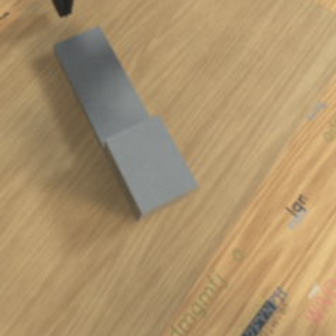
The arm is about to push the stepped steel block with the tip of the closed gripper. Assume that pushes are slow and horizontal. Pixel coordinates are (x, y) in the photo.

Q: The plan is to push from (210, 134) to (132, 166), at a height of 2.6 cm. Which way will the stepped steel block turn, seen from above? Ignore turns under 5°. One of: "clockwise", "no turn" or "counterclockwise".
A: clockwise
